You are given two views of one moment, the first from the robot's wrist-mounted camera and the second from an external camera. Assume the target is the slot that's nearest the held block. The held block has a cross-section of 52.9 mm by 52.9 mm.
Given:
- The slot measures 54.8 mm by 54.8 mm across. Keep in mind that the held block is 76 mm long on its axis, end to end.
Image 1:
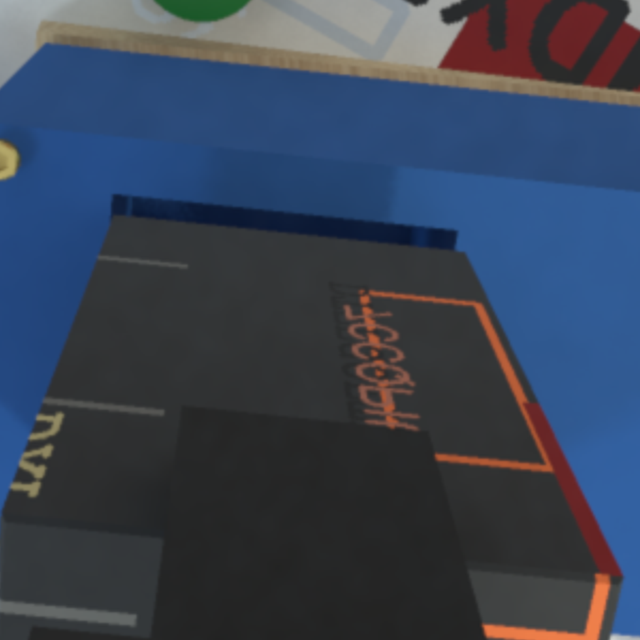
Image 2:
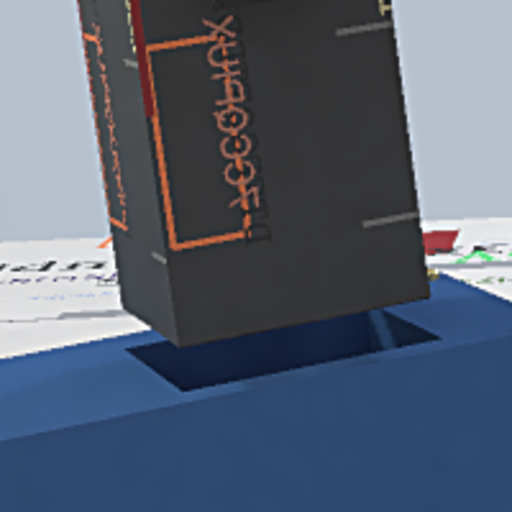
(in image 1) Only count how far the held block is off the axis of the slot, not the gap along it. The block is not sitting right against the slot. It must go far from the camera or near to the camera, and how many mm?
Far from the camera, by 0.7 mm.

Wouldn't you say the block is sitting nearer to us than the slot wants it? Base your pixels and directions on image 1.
Yes
